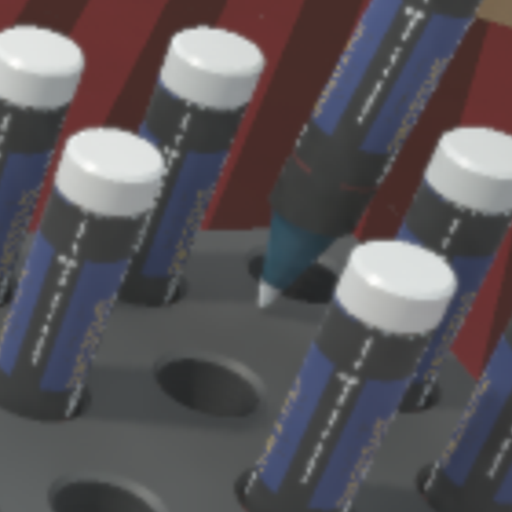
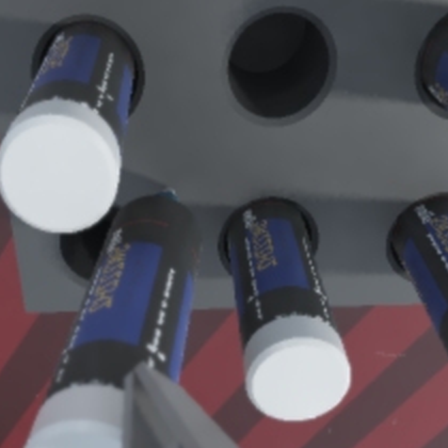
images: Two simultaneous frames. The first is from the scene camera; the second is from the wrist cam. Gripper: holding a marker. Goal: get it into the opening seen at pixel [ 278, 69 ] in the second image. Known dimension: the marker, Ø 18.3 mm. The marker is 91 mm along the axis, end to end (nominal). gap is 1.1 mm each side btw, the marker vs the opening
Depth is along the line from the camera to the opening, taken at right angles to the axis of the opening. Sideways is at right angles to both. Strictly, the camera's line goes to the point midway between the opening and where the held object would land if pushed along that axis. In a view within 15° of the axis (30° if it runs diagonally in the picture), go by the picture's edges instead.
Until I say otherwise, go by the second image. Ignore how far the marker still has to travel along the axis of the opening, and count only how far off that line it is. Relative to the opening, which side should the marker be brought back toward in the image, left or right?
Right
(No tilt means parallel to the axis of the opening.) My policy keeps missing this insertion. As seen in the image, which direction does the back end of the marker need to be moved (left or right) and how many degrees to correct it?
Right, 6 degrees
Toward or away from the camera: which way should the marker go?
Toward the camera
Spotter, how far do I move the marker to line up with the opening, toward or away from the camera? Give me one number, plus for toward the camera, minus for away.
+21 mm
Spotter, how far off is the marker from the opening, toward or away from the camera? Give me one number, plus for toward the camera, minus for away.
-21 mm
